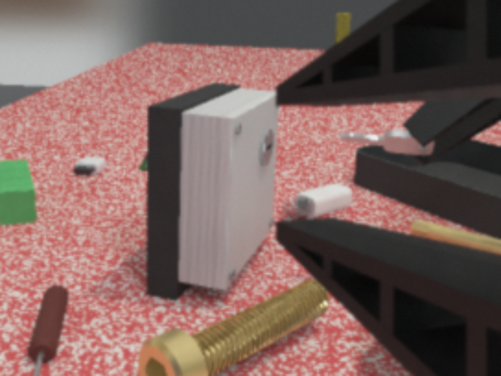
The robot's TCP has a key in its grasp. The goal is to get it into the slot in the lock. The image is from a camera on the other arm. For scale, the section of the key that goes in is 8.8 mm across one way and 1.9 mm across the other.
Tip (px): (339, 136)
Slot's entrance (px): (268, 147)
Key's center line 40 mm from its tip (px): (427, 144)
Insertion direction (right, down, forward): [-0.95, -0.10, 0.30]
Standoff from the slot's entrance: 35.3 mm
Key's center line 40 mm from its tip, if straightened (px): (427, 145)
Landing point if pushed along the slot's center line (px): (267, 128)

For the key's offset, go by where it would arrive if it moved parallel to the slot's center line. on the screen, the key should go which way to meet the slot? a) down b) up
a

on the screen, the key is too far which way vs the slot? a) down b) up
b

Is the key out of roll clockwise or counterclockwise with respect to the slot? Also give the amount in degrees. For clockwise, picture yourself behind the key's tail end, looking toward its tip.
Unclear from this view: somewhere between 74 degrees clockwise and 28 degrees clockwise. I'd look again from closer, or from another side.

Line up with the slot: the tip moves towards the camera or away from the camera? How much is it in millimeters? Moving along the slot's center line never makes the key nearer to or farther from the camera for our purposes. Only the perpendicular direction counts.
Unclear from this view: probably between 6.0 mm towards and 11.0 mm away. A closer look or another angle would help.
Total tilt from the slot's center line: 2 degrees
